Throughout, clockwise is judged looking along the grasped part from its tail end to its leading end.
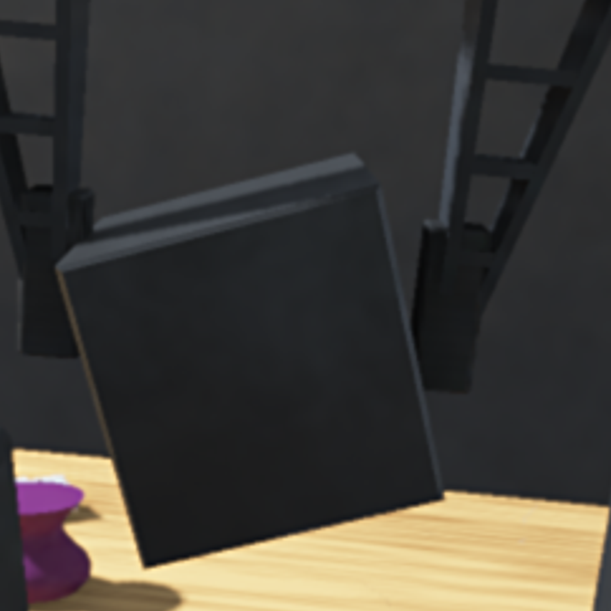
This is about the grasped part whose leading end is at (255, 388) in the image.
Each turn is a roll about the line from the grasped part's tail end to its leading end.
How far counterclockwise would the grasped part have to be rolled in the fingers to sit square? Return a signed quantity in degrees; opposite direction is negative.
19
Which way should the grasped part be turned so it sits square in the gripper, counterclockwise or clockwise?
Counterclockwise
